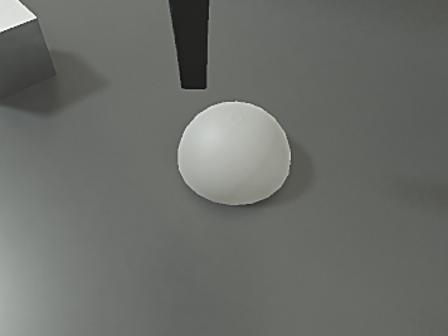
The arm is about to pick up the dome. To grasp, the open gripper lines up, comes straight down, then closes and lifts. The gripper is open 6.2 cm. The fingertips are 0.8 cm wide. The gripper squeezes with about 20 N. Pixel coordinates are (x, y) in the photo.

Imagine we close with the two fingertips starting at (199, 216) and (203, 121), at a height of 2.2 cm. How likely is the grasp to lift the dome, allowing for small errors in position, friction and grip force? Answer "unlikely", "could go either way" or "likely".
unlikely
